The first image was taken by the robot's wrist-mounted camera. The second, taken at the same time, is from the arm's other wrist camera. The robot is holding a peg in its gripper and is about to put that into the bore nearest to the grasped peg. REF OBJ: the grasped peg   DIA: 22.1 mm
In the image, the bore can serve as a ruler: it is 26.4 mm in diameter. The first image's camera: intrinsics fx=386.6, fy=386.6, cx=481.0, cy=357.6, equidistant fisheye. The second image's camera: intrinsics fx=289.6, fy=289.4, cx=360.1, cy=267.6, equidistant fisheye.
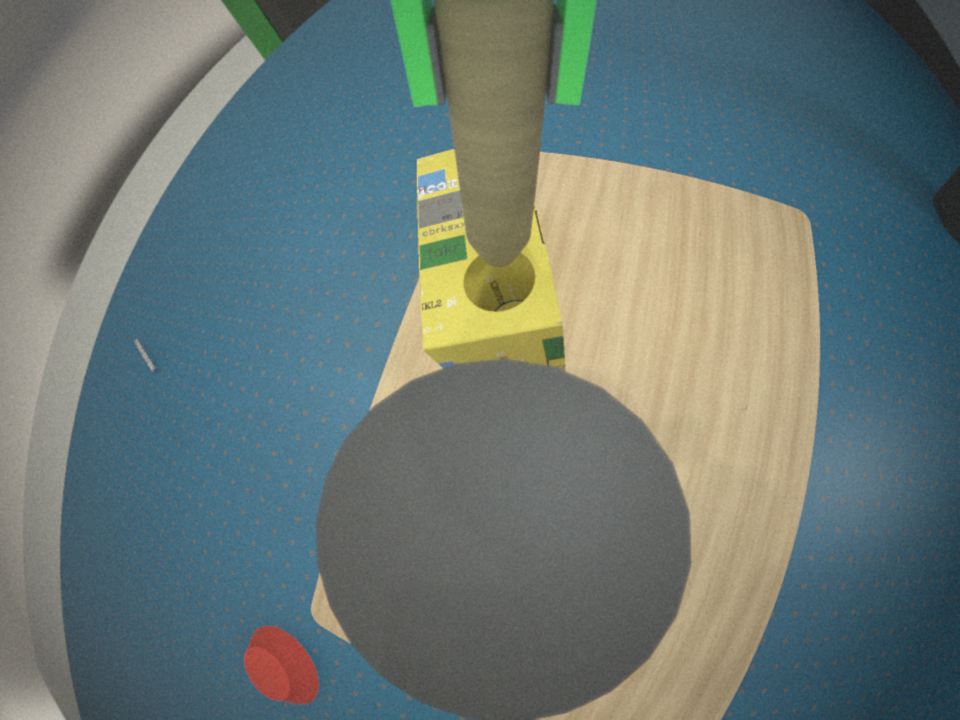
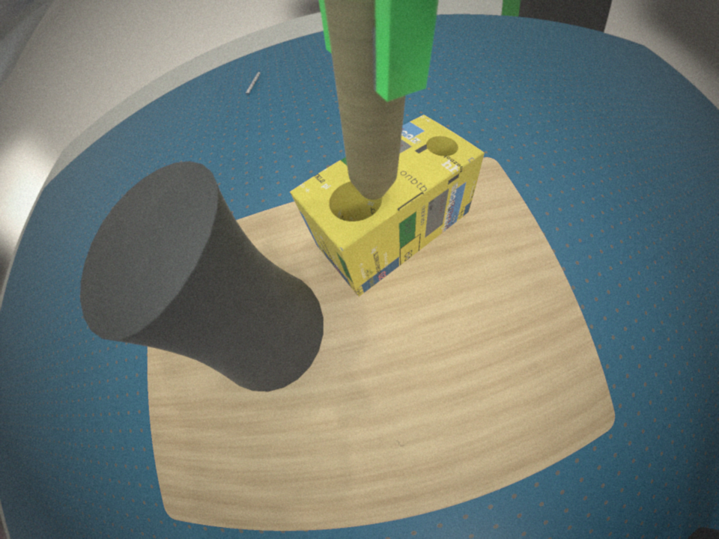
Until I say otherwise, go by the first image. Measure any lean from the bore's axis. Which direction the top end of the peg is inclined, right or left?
It is inclined to the right.
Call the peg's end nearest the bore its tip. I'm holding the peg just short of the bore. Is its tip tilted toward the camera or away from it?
Away from the camera.
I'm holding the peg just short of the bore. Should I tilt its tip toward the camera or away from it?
Toward the camera.
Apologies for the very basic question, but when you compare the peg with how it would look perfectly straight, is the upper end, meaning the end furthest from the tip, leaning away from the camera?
No
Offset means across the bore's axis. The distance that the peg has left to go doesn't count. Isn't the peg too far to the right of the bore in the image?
Yes
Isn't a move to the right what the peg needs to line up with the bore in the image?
No
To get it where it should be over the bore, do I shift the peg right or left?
left
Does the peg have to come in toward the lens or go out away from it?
in
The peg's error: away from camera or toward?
Away from the camera.
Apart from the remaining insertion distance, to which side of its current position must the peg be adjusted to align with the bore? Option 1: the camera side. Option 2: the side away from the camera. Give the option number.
1
